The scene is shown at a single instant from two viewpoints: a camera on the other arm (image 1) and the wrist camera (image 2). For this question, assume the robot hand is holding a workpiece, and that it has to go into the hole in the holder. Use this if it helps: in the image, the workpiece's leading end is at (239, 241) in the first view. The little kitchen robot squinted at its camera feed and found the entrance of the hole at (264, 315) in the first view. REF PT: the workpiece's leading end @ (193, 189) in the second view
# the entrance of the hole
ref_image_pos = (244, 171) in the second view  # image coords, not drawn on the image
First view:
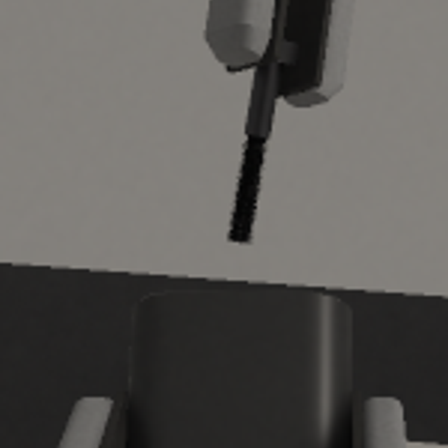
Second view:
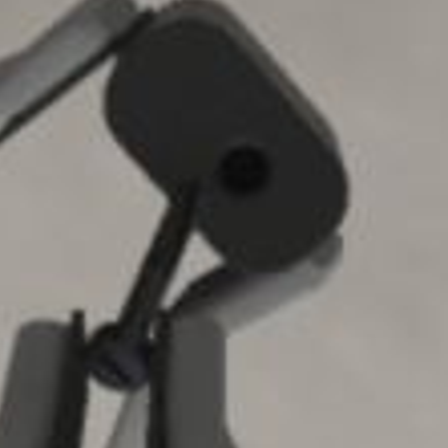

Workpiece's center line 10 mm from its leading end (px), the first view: (254, 152)
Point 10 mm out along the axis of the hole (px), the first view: (265, 234)
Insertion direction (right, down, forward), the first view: [0.00, 0.94, -0.33]
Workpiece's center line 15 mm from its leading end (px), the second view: (142, 306)
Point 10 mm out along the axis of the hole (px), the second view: (244, 193)
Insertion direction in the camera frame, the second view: [-0.02, -0.25, 0.97]
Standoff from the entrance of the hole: 7.5 mm
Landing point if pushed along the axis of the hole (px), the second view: (194, 173)
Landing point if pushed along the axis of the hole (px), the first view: (237, 302)

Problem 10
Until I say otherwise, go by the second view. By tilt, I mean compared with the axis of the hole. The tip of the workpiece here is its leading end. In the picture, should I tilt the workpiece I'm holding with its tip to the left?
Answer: Yes

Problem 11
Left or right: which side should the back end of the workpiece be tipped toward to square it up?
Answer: Right

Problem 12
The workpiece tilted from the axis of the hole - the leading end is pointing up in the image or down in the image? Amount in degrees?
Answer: 28 deg up

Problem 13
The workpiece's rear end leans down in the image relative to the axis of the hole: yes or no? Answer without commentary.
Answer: Yes

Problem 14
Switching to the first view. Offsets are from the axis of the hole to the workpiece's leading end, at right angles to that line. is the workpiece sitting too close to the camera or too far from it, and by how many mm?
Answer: too close to the camera, 3.3 mm

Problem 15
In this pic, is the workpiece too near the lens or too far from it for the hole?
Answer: Too near
